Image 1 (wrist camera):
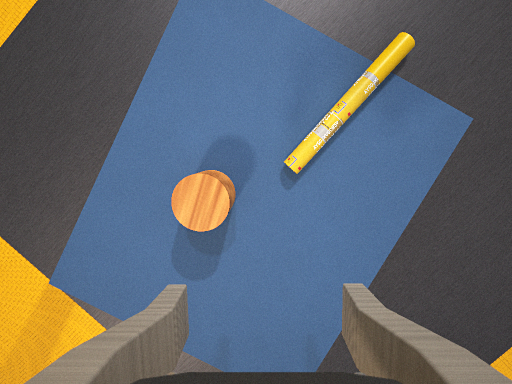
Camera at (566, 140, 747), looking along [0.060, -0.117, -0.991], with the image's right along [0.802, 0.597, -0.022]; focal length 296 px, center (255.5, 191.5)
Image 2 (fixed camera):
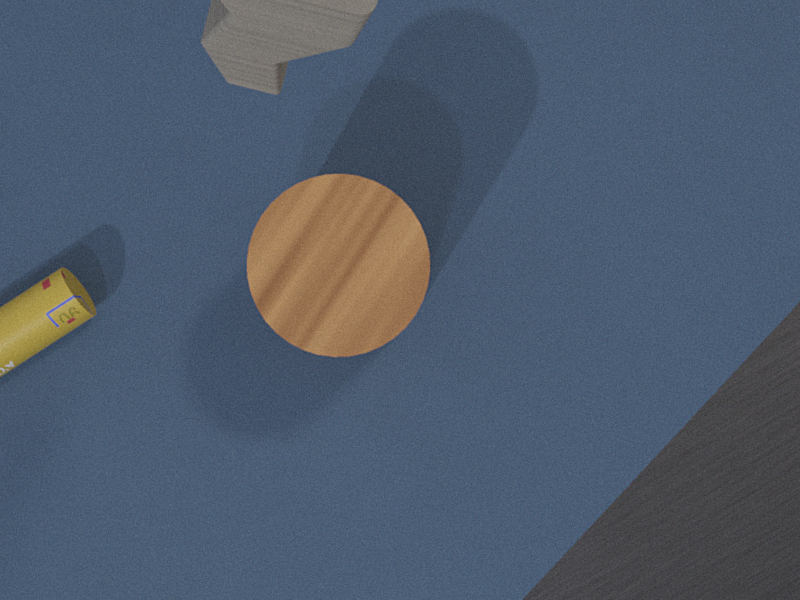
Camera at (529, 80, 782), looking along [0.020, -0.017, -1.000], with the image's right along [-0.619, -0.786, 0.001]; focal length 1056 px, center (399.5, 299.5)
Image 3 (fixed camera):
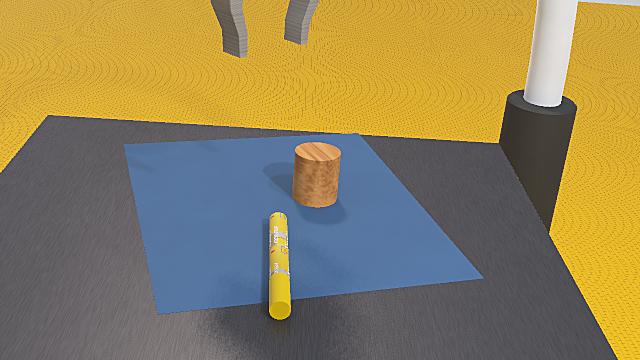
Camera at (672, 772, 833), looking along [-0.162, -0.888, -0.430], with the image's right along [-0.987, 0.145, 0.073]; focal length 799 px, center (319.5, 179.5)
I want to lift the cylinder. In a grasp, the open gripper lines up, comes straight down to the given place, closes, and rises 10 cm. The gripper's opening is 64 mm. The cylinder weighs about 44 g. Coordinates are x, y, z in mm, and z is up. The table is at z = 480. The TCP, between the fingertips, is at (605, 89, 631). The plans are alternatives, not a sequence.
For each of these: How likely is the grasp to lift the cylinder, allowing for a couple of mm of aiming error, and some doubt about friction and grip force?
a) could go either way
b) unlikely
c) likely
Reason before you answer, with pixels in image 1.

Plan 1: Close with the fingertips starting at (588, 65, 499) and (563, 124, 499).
Open fingertips: (231, 239) and (248, 167)
Their height above the table: 19 mm
Way in: clear.
The fingers overlap it by 29 mm from their tips.
They meet a corner or a slope.
That's too steep for friction to hold.
Answer: b

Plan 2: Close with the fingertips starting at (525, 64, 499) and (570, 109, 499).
Open fingertips: (170, 197) and (244, 186)
Their height above the table: 19 mm
Way in: clear.
The fingers overlap it by 29 mm from their tips.
Width at the pads: 43 mm
Once gripped, the pads press on it head-on.
Weight: about 44 g
Center of mass: (206, 198), 4 mm horizontally from the middle of where it's gripped
The pads can hold that.
Answer: c

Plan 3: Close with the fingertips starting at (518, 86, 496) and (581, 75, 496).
Open fingertips: (179, 170) and (232, 224)
Their height above the table: 16 mm
Way in: clear.
The fingers overlap it by 33 mm from their tips.
Width at the pads: 43 mm
Once gripped, the pads press on it head-on.
Weight: about 44 g
Center of mass: (206, 198), 2 mm horizontally from the middle of where it's gripped
The pads can hold that.
Answer: c

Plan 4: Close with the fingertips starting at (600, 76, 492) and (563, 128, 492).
Open fingertips: (250, 234) and (251, 162)
Their height above the table: 12 mm
Way in: clear.
Between the pads: nothing. They close 3 mm to the side of it.
Answer: b

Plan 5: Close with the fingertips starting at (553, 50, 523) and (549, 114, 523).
Open fingertips: (180, 235) and (224, 167)
Their height above the table: 43 mm
Way in: clear.
The fingers overlap it by 6 mm from their tips.
Width at the pads: 43 mm
Once gripped, the pads press on it head-on.
Weight: about 44 g
Center of mass: (206, 198), 0 mm horizontally from the middle of where it's gripped
The pads can hold that.
Answer: c

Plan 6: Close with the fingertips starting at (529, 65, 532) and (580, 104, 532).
Open fingertips: (162, 205) and (248, 204)
Their height above the table: 52 mm
Way in: clear.
Between the pads: nothing. They close 4 mm short of it.
Answer: b

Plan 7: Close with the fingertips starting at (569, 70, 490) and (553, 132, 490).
Open fingertips: (218, 218) and (245, 151)
Their height above the table: 10 mm
Way in: a finger hits the cylinder at (210, 229).
Answer: b

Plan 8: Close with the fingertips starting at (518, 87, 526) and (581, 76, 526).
Open fingertips: (170, 171) and (229, 232)
Their height above the table: 46 mm
Way in: clear.
The fingers overlap it by 3 mm from their tips.
Width at the pads: 43 mm
Once gripped, the pads press on it head-on.
Weight: about 44 g
Center of mass: (206, 198), 1 mm horizontally from the middle of where it's gripped
The pads can hold that.
Answer: c
